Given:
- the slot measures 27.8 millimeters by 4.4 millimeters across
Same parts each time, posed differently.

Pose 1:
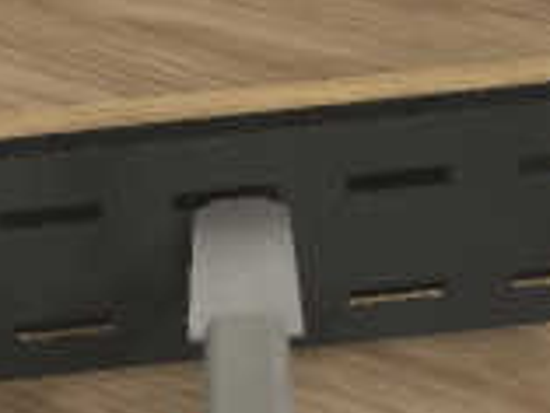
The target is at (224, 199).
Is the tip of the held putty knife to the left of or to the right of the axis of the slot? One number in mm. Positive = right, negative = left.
4.2
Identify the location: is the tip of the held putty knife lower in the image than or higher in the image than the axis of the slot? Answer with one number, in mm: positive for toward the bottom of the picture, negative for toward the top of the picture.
-0.3
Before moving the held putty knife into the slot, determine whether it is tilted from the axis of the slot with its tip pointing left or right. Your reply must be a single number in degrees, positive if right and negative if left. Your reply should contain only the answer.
6
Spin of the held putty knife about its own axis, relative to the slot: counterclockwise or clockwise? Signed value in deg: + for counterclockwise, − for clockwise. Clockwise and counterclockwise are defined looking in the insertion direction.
0
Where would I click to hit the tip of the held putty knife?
(240, 199)
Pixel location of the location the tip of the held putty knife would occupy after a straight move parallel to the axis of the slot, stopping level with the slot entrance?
(239, 198)

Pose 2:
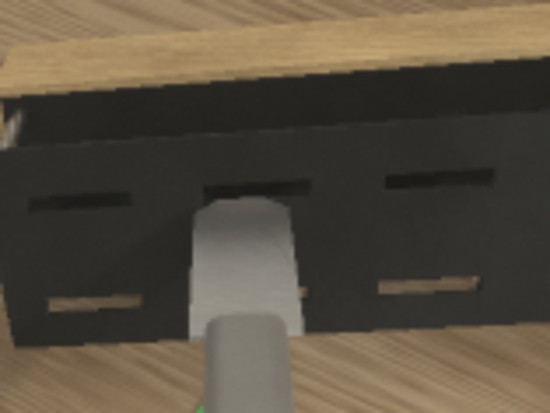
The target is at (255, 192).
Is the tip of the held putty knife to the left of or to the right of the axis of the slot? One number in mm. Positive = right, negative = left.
-4.1
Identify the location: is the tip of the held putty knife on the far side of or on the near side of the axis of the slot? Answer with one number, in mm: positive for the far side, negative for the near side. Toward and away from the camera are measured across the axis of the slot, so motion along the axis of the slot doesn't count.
1.6
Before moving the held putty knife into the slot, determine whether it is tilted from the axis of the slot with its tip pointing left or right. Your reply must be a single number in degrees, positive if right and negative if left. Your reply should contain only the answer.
0
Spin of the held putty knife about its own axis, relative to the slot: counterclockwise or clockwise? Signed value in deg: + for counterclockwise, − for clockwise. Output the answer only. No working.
0
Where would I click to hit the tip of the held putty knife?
(240, 199)
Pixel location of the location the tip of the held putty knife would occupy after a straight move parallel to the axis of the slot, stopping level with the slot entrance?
(240, 199)

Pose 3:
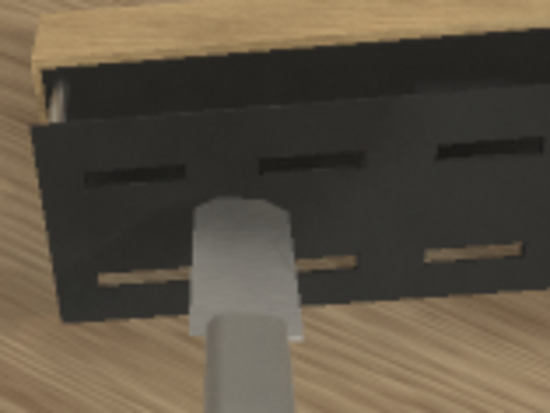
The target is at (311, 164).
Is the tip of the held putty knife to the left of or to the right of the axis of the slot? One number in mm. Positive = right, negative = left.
-20.6
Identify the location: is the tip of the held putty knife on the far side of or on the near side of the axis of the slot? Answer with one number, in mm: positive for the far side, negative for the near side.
0.9
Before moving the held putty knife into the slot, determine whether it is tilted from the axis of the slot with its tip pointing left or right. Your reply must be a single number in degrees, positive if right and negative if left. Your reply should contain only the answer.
3
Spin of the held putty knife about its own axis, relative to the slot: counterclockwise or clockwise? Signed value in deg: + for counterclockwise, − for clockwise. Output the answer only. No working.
-6
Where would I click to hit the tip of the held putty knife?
(240, 199)
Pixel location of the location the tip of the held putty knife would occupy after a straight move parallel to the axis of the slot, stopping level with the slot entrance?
(238, 188)

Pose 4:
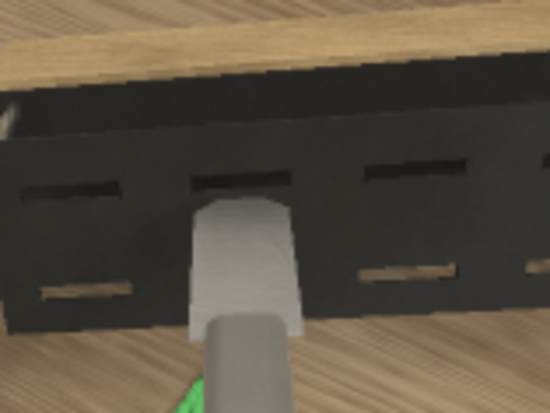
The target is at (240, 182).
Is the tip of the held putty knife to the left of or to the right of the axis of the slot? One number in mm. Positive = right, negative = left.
0.0
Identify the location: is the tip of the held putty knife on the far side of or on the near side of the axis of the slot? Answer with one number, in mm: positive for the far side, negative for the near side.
0.0
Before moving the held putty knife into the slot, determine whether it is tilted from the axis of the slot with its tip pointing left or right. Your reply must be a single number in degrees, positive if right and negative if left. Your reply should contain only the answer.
0
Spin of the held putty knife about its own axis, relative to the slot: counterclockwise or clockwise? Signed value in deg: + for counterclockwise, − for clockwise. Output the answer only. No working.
0
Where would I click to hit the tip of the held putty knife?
(240, 199)
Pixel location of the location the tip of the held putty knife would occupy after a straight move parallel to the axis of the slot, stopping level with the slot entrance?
(240, 182)

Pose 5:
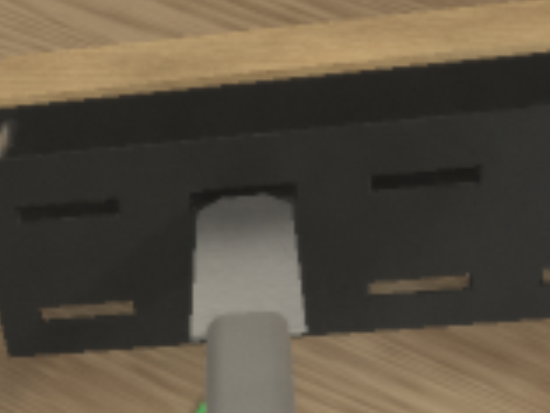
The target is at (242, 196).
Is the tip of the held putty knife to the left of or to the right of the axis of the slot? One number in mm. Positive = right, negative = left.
0.3
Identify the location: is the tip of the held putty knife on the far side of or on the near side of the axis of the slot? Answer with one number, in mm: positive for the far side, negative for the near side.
0.1
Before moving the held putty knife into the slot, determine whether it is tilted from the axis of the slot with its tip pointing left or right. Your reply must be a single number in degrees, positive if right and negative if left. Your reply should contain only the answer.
0
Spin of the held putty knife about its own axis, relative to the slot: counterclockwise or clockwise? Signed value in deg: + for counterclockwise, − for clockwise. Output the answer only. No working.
0
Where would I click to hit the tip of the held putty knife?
(243, 197)
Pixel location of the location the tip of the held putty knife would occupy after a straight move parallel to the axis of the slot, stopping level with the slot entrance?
(243, 197)

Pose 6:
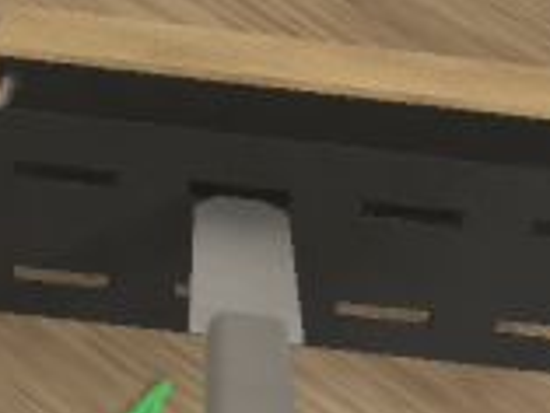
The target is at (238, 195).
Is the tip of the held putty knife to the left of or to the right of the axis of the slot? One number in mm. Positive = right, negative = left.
0.5
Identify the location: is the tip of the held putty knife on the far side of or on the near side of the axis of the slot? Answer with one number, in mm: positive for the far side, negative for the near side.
-0.8
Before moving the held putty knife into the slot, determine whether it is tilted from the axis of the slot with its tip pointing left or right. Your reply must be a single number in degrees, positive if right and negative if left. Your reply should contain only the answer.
0
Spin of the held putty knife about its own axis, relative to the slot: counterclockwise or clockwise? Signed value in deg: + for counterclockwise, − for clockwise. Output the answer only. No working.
0
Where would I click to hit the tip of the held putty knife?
(240, 199)
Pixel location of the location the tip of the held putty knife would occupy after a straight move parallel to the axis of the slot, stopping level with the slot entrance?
(240, 193)
